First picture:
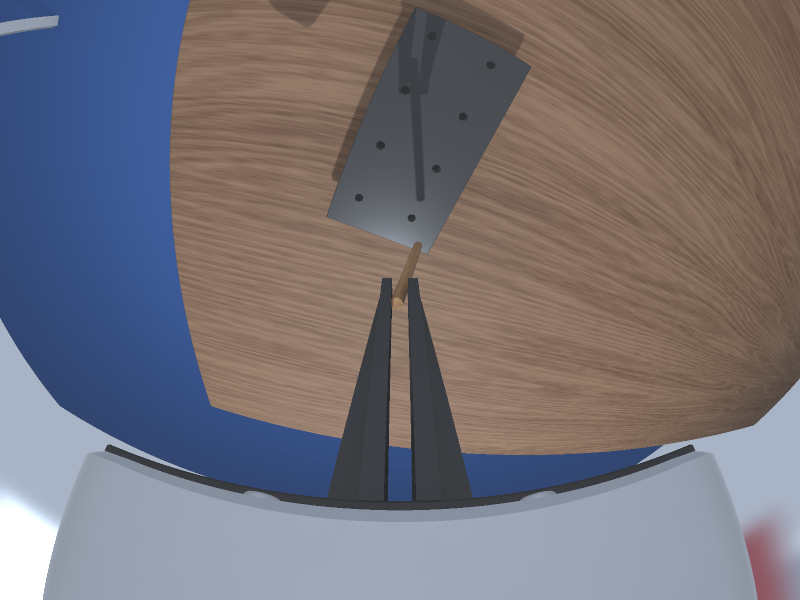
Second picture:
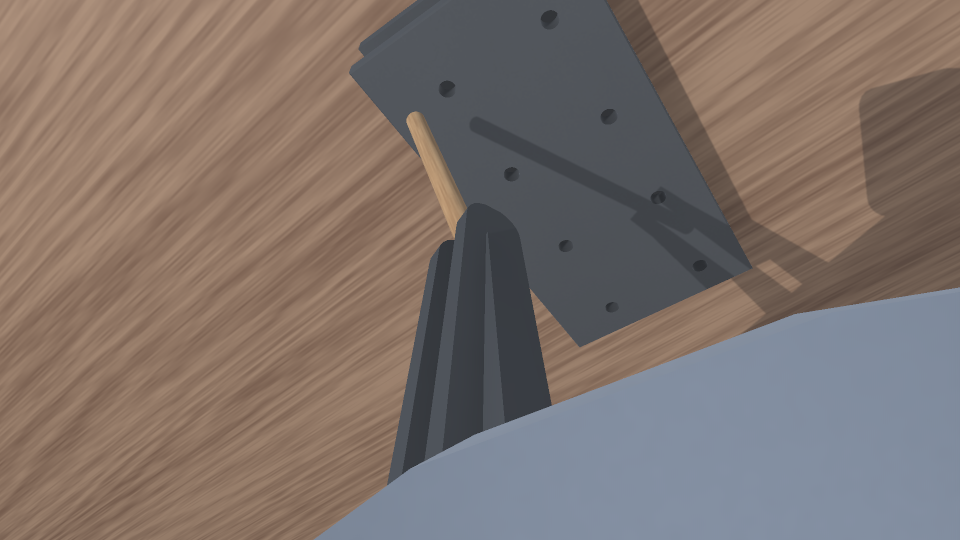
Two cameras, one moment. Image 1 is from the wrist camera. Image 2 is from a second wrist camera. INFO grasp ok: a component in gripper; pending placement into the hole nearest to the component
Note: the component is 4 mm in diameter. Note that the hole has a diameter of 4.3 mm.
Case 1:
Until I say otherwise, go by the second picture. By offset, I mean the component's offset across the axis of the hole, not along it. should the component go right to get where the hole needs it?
yes
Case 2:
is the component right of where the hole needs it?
no
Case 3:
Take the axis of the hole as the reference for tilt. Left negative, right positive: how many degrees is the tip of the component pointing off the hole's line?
-14°
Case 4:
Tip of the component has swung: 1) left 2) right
1
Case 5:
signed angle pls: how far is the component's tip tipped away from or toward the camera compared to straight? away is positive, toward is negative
+5°
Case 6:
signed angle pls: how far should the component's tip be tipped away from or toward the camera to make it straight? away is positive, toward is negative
-5°
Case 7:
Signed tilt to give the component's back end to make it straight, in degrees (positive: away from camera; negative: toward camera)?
+5°
